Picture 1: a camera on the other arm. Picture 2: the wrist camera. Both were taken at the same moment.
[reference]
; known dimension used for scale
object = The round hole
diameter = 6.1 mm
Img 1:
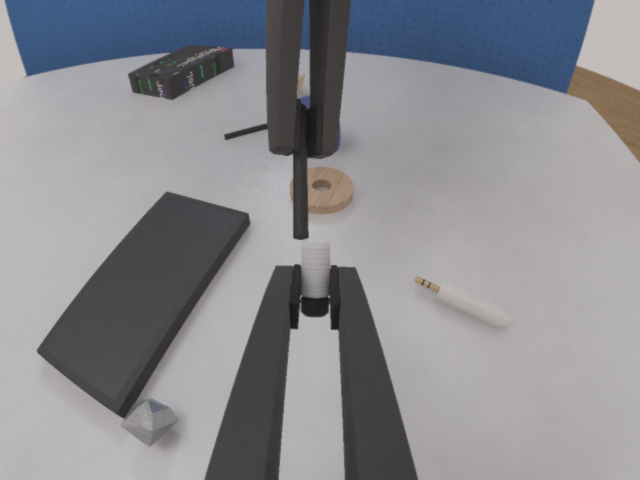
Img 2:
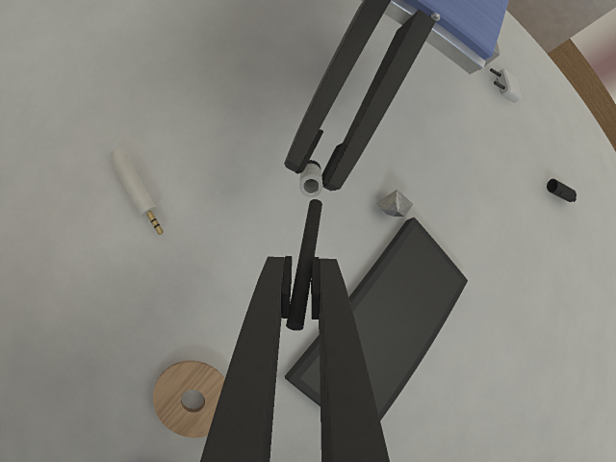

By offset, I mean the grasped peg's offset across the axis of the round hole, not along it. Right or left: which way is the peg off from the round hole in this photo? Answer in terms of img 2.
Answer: It's off to the right.
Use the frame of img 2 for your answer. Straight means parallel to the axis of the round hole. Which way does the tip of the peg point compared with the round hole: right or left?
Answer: Right
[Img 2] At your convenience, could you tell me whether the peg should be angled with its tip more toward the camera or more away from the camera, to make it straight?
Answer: Away
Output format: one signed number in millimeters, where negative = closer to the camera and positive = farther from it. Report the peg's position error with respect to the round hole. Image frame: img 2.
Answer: 7.2
